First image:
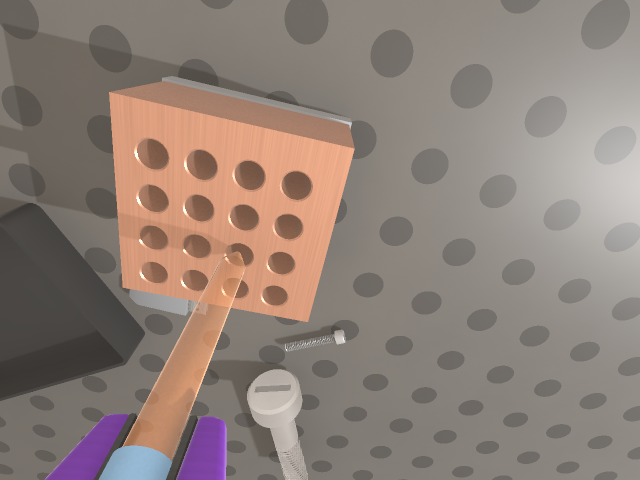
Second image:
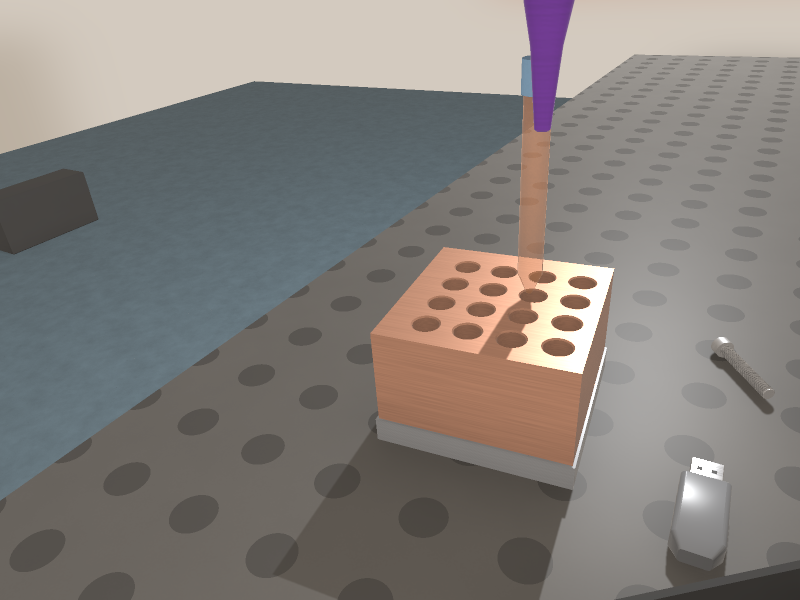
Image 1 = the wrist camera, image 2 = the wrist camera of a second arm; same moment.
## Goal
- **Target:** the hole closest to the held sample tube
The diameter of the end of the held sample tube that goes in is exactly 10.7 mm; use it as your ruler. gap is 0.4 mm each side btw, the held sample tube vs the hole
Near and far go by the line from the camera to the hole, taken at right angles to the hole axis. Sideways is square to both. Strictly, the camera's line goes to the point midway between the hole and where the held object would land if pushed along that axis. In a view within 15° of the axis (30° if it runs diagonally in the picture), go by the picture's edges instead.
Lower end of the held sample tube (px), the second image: (529, 291)
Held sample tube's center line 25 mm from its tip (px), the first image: (221, 290)
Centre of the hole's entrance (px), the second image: (533, 295)
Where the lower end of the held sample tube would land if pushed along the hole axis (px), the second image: (528, 295)
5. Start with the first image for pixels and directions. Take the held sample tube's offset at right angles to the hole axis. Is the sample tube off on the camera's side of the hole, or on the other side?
the camera's side
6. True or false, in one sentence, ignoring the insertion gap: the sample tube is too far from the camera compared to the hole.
False, it is not too far from the camera.
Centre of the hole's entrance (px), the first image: (239, 255)
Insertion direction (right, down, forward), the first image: [0.03, -0.48, 0.87]
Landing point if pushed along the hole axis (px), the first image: (238, 252)
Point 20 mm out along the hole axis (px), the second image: (535, 254)
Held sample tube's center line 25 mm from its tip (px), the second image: (531, 240)
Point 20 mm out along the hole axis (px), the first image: (227, 283)
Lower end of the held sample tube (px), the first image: (237, 254)
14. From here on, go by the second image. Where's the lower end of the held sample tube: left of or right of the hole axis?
Left
